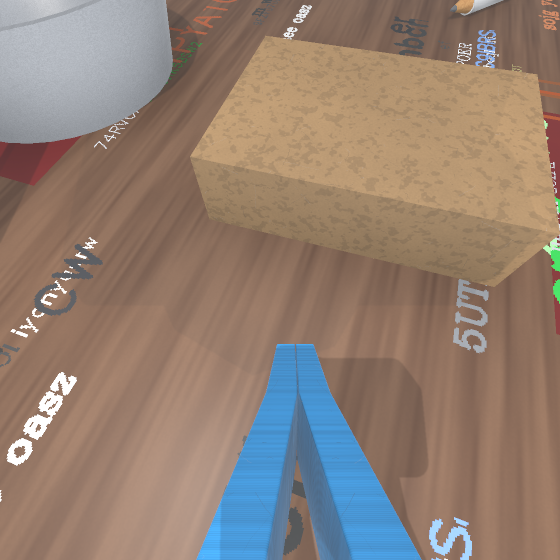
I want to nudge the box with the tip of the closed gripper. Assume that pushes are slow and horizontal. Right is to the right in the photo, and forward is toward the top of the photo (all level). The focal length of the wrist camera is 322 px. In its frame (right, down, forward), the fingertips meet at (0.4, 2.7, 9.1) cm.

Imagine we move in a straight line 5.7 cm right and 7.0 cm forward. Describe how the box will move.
It slides, and turns counterclockwise by about 15° (seen from above).

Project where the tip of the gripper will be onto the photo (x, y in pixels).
(437, 190)

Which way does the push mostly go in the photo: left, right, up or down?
up

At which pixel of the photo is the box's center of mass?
(368, 148)

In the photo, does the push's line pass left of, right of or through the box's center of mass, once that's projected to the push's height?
Right of it

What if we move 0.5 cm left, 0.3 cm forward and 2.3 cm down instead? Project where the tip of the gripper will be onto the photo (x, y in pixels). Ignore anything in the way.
(277, 381)
